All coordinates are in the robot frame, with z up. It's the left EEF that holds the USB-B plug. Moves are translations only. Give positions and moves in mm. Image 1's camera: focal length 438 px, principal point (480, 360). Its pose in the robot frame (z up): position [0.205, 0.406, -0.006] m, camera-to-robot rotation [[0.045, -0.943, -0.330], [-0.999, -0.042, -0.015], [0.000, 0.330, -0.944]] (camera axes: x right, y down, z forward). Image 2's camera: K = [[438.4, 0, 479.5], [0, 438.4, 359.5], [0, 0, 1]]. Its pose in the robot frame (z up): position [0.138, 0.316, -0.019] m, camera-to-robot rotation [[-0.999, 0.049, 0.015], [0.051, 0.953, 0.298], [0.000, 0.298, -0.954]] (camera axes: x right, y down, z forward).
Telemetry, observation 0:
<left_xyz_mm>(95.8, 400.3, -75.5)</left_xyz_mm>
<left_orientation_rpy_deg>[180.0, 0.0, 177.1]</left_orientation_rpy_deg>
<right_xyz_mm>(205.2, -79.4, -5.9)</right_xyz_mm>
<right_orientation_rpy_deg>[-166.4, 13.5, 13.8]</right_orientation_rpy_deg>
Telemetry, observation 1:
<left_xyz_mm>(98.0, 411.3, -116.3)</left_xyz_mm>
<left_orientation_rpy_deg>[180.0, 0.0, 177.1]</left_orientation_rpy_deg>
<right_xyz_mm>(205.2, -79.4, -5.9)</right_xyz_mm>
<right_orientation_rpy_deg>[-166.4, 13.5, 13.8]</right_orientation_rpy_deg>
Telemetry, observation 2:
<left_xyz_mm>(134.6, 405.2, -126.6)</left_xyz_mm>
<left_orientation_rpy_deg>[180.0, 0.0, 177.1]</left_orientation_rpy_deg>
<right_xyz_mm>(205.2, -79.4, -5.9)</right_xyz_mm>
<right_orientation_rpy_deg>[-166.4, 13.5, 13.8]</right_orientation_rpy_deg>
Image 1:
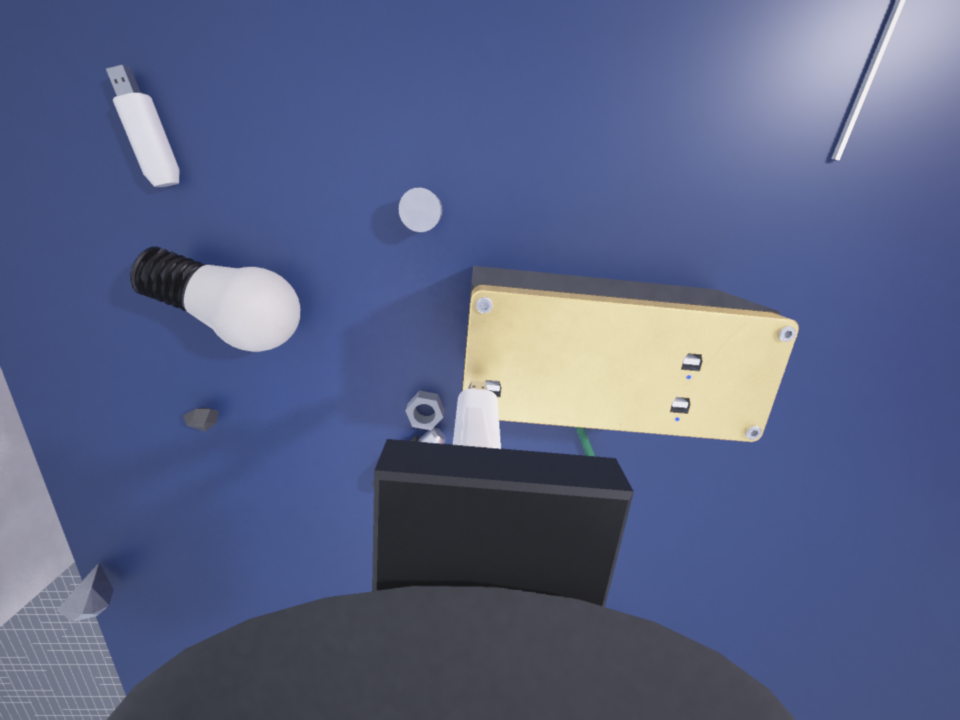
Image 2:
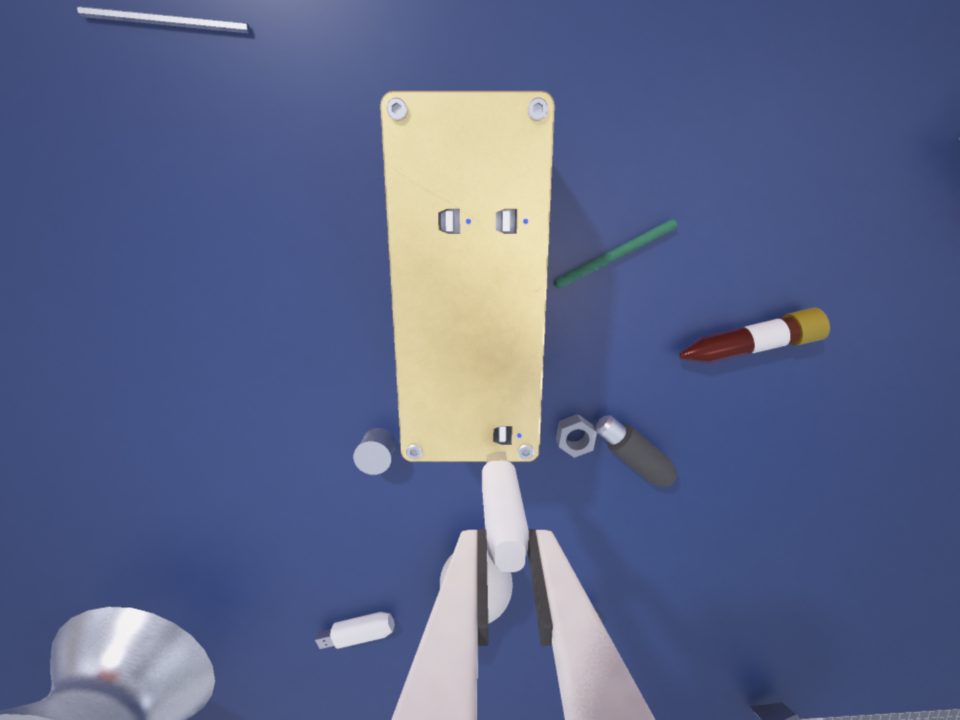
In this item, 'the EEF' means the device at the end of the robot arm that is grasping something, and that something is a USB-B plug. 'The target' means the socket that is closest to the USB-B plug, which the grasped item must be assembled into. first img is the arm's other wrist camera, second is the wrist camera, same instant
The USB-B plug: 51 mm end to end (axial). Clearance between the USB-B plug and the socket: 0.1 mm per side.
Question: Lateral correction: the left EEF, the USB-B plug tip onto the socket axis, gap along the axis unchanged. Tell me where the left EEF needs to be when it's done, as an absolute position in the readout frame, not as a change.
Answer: (131.4, 399.1, -126.6)

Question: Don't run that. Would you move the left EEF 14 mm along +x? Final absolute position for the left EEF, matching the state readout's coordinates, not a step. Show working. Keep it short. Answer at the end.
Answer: Now at (134.6, 405.2, -126.6)
Move by (14.0, 0.0, 0.0)
x: 134.6 + 14.0 = 148.6
y: 405.2 + 0.0 = 405.2
z: -126.6 + 0.0 = -126.6
Final answer: (148.6, 405.2, -126.6)
